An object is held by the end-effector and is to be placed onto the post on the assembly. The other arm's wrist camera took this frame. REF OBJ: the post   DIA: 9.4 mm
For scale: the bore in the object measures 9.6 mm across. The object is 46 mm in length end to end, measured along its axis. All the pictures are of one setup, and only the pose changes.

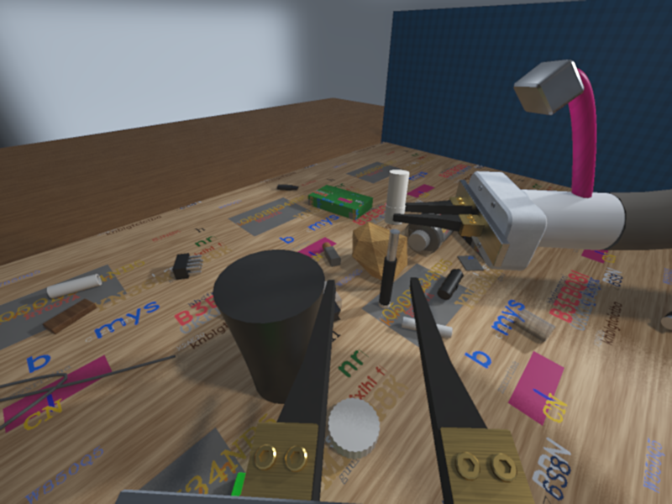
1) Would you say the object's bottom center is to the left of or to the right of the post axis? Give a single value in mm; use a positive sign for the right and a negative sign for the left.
-2.4
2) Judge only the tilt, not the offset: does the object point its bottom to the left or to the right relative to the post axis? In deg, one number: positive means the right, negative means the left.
+1
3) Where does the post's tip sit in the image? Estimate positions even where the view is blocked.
[394, 231]
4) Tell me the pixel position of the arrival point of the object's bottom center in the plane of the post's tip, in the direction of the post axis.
[392, 231]

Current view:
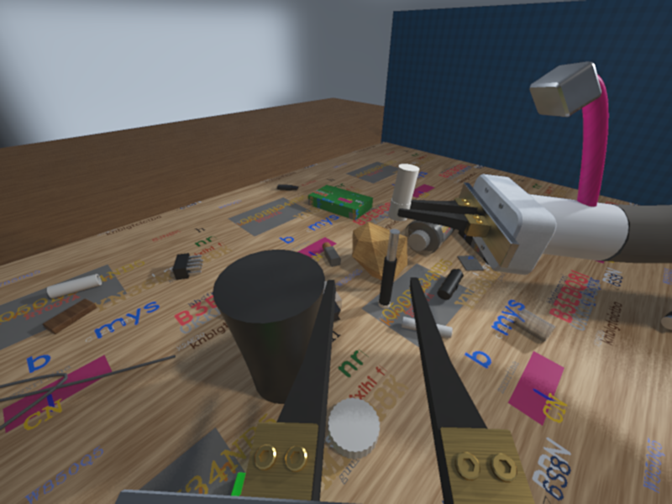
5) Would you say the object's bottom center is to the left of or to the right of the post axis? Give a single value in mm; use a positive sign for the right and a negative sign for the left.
+0.3
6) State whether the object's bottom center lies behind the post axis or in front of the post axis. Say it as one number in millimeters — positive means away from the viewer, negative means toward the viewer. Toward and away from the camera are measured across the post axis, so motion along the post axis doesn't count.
-3.7
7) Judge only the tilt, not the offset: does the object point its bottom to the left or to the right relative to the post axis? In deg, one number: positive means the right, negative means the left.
-4
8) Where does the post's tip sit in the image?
[394, 231]
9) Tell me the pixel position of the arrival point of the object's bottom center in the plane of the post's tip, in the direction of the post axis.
[394, 233]

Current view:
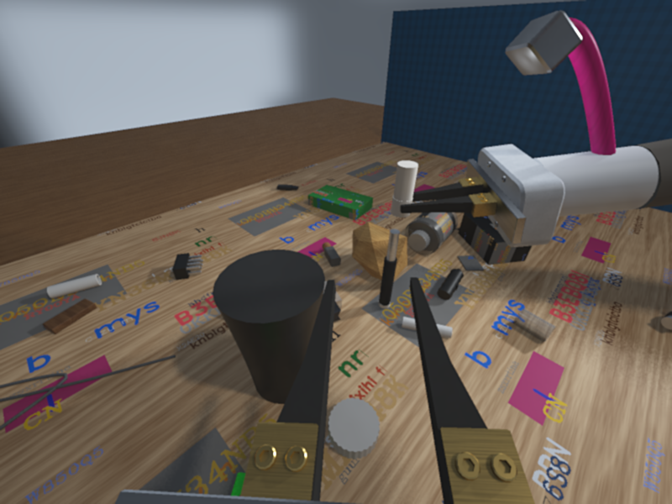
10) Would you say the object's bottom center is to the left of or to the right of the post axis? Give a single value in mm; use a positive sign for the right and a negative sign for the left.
+2.5
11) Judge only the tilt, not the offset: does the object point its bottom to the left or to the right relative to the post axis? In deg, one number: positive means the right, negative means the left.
0
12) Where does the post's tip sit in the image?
[394, 231]
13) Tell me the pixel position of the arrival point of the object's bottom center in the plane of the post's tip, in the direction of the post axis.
[397, 231]
